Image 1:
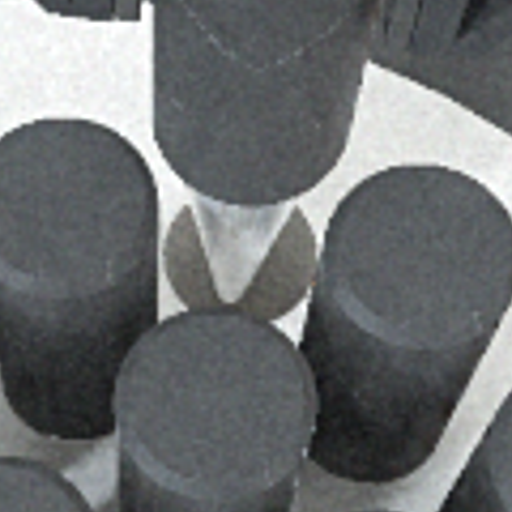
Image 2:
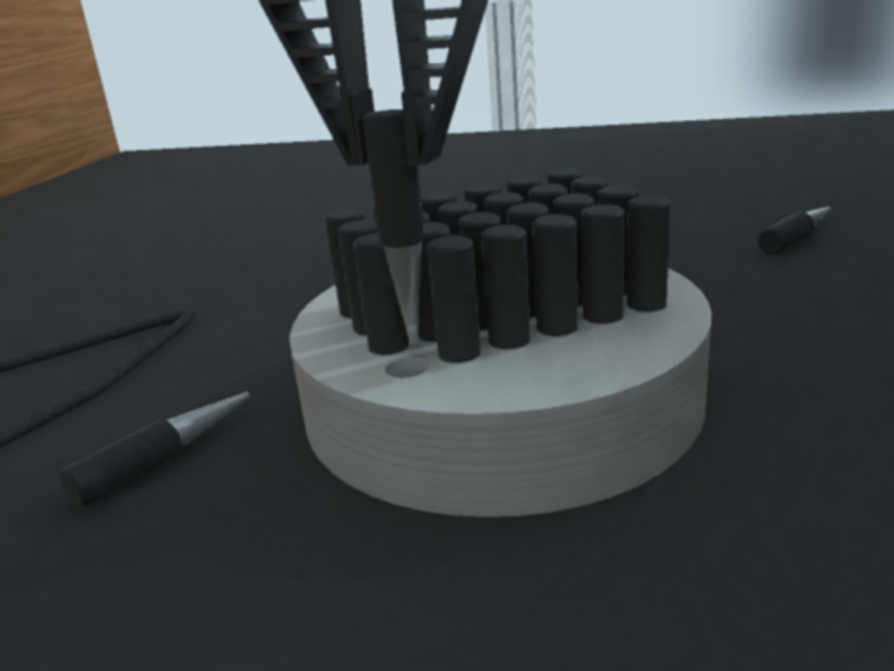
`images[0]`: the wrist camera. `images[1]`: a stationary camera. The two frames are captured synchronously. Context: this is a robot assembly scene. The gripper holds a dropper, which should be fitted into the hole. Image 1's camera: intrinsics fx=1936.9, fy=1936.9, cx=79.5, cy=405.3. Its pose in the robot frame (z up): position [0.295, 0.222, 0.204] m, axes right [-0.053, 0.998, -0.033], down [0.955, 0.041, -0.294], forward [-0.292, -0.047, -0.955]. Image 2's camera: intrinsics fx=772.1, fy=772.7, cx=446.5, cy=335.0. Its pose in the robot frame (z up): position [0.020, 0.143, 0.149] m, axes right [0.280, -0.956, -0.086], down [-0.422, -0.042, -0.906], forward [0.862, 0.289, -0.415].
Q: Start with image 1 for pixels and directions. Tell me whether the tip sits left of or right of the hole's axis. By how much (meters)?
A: left, 0.0005 m

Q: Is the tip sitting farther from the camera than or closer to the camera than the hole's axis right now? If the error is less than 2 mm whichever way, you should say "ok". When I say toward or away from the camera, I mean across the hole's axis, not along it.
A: closer
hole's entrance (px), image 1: [240, 255]
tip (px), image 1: [230, 290]
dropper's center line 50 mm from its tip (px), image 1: [262, 16]
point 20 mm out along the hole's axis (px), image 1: [251, 166]
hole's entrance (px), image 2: [407, 367]
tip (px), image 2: [413, 342]
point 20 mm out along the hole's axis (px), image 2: [400, 310]
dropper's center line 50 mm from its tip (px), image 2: [396, 192]
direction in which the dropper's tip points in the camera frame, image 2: [0.09, 0.91, 0.42]
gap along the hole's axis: 0.0061 m
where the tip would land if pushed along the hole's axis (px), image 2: [415, 359]
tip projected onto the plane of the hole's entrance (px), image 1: [227, 313]
